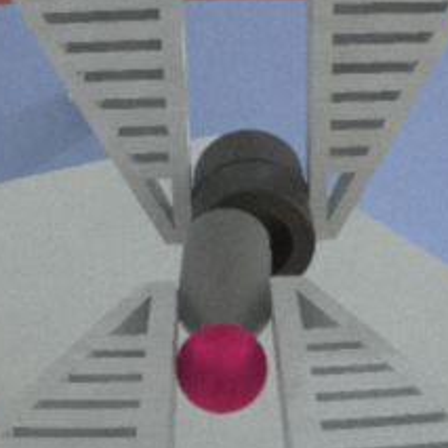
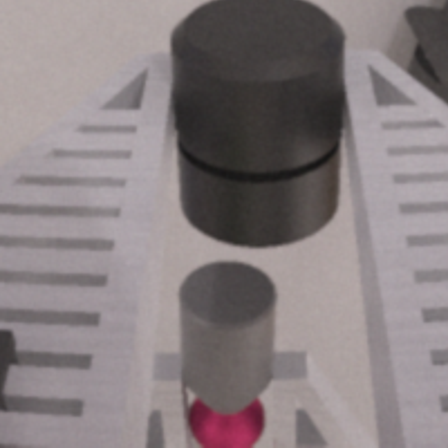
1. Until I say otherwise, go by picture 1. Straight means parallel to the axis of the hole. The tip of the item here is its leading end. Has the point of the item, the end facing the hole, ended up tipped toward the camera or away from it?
Toward the camera

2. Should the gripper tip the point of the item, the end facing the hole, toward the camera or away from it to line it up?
Away from it

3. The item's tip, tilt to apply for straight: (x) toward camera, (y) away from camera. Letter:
y

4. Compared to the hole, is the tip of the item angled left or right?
Right.

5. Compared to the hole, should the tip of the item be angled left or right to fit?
Left.

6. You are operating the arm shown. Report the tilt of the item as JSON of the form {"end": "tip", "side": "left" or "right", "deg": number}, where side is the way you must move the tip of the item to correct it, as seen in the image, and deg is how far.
{"end": "tip", "side": "left", "deg": 2}

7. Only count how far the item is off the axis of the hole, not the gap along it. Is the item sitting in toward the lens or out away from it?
in

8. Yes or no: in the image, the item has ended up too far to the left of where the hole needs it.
Yes

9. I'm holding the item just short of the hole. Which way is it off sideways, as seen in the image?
Left.
